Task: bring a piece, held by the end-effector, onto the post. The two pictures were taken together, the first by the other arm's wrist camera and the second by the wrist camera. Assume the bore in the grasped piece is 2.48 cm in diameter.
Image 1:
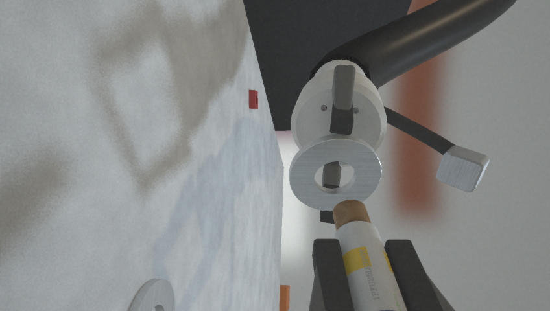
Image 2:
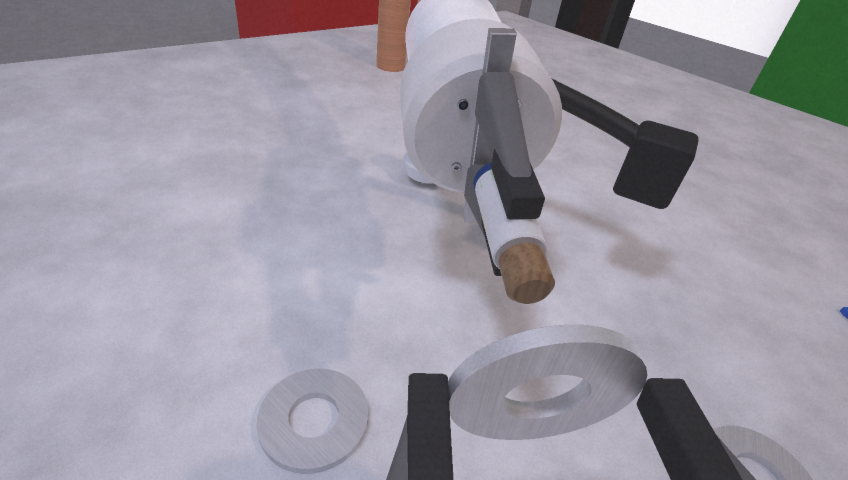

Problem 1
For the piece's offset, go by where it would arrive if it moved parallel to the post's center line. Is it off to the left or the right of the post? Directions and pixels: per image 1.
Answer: left
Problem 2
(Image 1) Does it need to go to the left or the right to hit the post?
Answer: right
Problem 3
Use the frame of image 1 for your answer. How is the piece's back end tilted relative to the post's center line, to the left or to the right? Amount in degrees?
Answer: 0 degrees
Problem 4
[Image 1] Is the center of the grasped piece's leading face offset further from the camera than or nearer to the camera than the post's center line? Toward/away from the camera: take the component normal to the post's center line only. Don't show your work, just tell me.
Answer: Further
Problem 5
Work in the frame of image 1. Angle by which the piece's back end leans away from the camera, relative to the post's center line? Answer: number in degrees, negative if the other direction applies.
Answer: 0
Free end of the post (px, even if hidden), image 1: (348, 209)
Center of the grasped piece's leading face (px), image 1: (335, 178)
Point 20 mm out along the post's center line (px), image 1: (341, 183)
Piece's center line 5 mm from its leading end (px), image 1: (333, 173)
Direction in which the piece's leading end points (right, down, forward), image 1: [-0.01, 0.56, -0.83]
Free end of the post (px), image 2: (531, 292)
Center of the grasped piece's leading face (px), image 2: (541, 380)
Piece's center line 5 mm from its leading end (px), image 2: (546, 397)
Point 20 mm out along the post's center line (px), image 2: (548, 343)
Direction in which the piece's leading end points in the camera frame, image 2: [-0.09, -0.70, 0.71]
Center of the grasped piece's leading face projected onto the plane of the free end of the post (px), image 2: (516, 294)
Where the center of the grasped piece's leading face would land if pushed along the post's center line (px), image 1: (344, 216)
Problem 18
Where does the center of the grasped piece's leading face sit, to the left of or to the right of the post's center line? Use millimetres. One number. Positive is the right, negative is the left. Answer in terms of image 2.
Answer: -5.0
